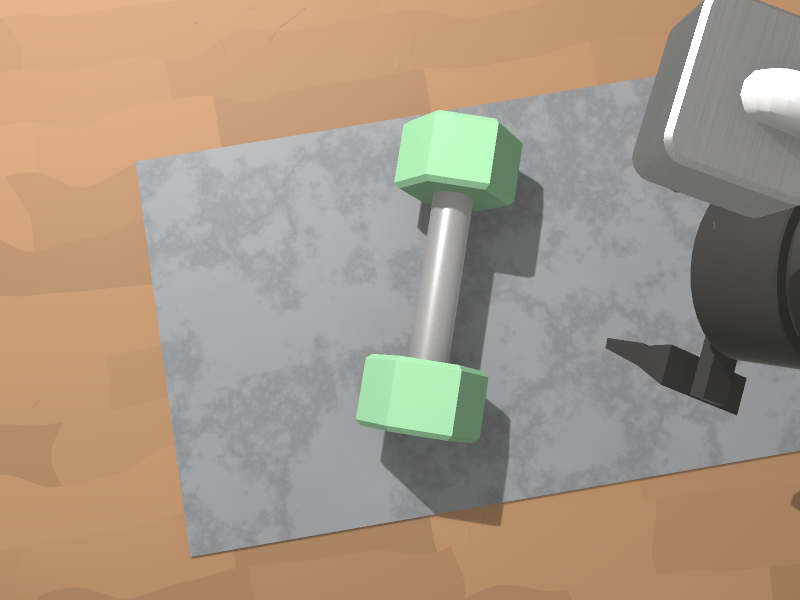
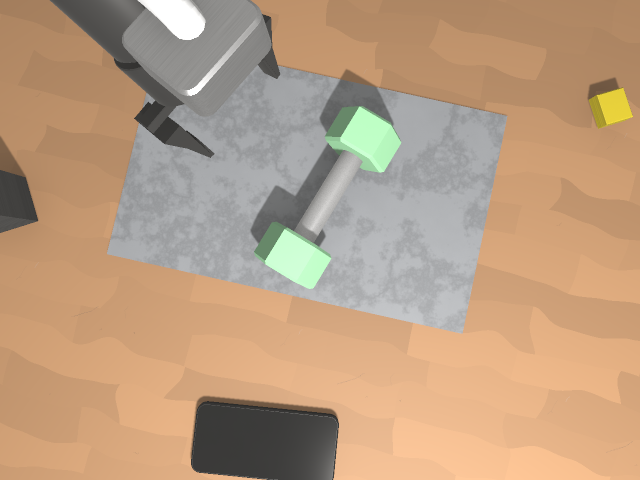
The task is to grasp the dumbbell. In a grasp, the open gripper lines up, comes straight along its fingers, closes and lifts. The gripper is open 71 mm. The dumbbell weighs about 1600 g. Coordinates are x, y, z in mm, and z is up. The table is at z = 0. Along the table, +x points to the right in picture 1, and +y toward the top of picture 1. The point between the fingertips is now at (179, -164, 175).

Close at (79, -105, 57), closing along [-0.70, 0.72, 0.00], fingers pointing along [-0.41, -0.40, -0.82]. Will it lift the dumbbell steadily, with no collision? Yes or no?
No
